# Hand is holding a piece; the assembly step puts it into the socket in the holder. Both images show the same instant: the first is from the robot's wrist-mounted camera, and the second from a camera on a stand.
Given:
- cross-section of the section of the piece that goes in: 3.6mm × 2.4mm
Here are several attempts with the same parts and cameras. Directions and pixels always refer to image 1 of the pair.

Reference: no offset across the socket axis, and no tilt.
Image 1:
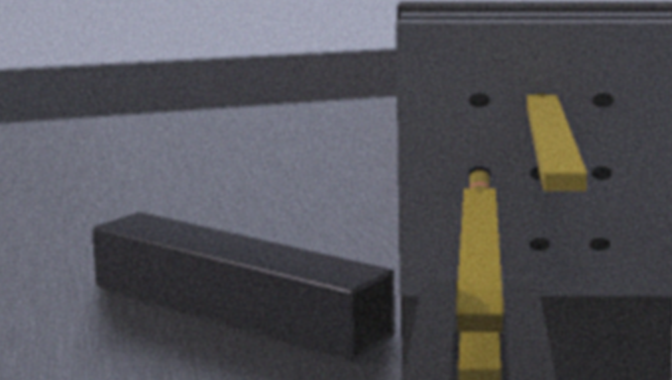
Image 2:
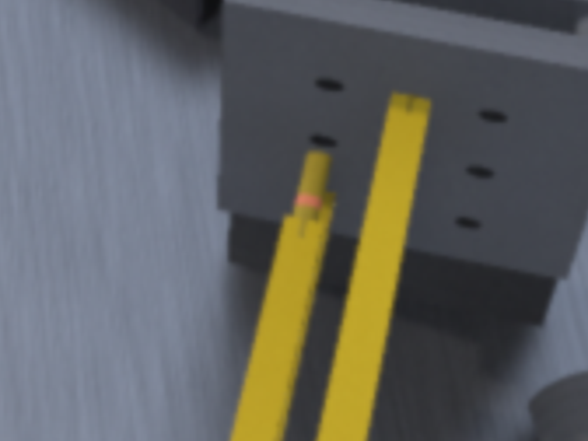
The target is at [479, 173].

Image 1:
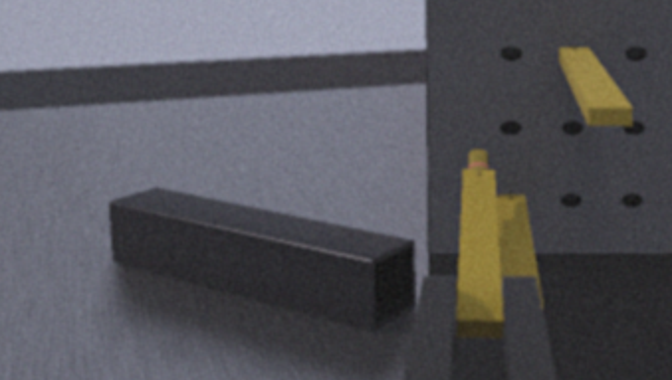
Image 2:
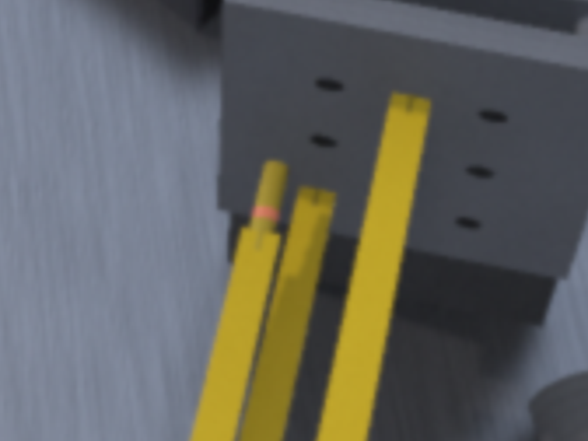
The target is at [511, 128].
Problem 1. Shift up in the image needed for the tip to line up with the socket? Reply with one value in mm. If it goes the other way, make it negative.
4
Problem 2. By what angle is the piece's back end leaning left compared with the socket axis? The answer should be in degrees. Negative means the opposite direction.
0
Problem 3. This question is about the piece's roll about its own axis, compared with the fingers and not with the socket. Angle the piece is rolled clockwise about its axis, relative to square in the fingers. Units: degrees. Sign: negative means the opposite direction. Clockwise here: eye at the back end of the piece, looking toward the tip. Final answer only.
2
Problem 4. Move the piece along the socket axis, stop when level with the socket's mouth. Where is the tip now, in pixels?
[478, 151]
